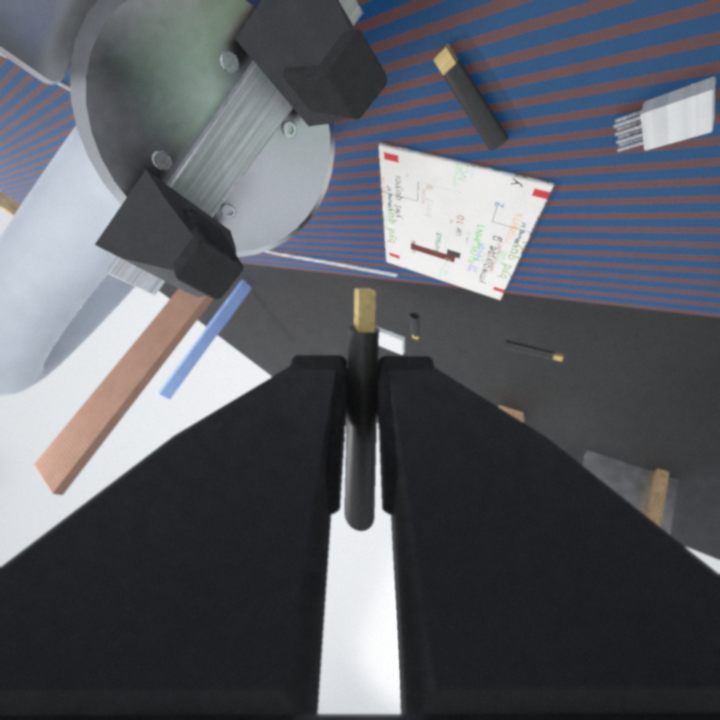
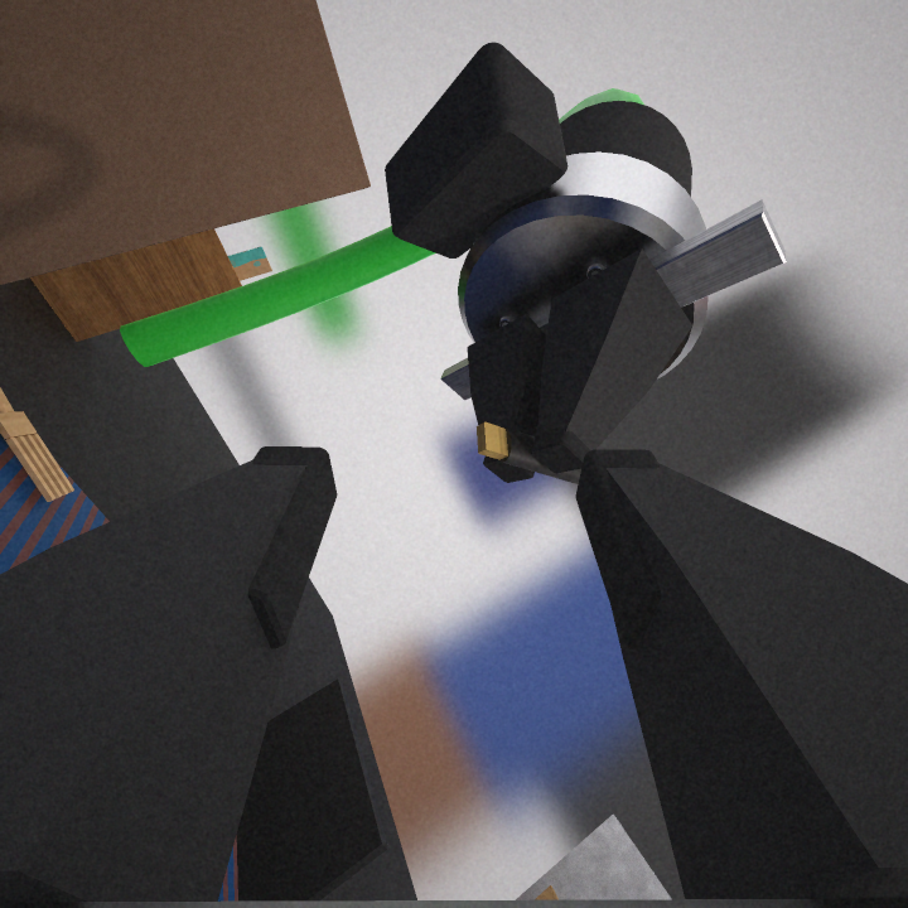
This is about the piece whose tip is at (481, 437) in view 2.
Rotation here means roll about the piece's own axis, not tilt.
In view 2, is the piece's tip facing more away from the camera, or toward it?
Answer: Toward
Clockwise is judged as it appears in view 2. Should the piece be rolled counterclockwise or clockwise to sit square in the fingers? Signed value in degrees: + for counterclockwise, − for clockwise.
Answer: -7
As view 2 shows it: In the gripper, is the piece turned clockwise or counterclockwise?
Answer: Counterclockwise
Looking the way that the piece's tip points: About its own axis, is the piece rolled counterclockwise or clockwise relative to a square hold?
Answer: Clockwise
